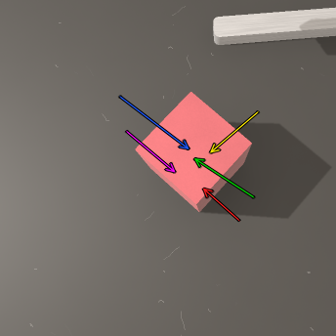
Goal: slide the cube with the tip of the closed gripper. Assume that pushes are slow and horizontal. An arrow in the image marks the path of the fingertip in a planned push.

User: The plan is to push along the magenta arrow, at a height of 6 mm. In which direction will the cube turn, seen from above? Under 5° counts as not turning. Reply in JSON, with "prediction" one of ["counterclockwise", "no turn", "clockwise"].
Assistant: {"prediction": "counterclockwise"}
